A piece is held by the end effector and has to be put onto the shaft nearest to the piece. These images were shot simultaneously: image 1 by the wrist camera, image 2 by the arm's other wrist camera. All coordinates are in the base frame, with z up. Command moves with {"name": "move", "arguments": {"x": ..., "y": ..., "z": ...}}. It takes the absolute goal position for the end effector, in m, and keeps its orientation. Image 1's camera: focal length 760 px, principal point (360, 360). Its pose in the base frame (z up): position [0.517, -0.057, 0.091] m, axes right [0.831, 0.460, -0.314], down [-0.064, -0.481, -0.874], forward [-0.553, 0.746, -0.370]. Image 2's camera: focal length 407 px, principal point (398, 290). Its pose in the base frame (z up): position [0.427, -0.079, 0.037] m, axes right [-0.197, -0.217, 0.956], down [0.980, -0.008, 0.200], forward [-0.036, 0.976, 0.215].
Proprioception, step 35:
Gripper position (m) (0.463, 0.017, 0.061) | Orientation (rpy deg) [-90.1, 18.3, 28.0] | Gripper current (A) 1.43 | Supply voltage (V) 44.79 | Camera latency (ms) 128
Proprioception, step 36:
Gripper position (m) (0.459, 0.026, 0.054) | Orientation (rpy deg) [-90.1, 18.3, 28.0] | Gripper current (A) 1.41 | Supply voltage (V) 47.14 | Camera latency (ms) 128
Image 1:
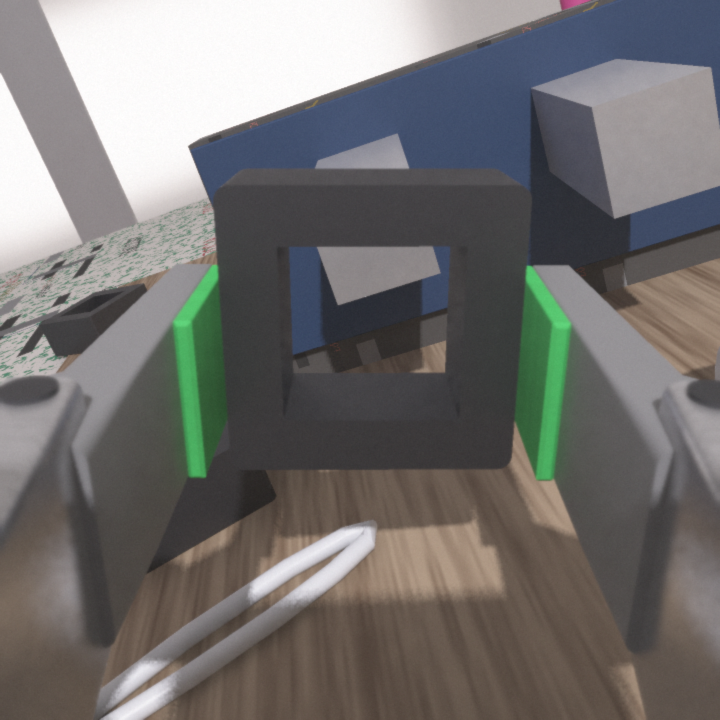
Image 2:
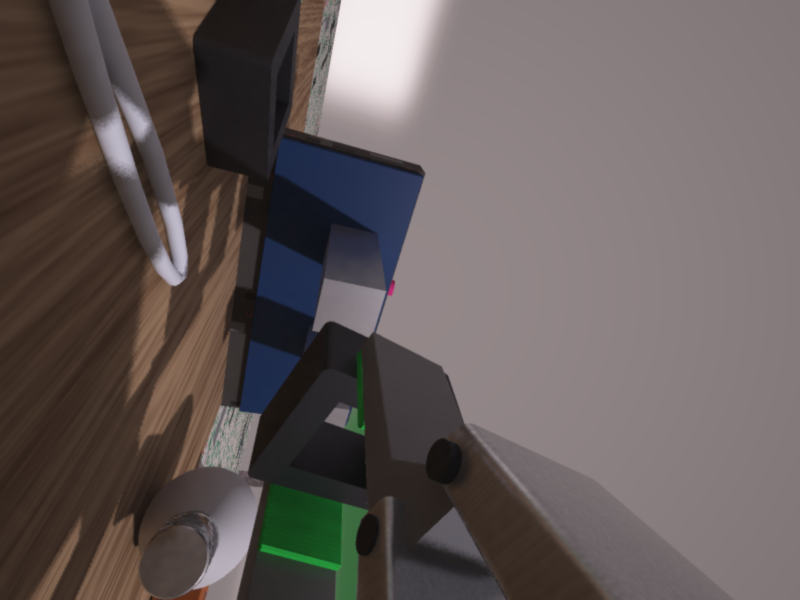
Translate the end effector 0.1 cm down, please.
{"name": "move", "arguments": {"x": 0.459, "y": 0.026, "z": 0.053}}
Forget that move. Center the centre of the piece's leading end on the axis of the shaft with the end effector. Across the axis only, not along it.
{"name": "move", "arguments": {"x": 0.459, "y": 0.026, "z": 0.052}}
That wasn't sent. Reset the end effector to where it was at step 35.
{"name": "move", "arguments": {"x": 0.463, "y": 0.017, "z": 0.061}}
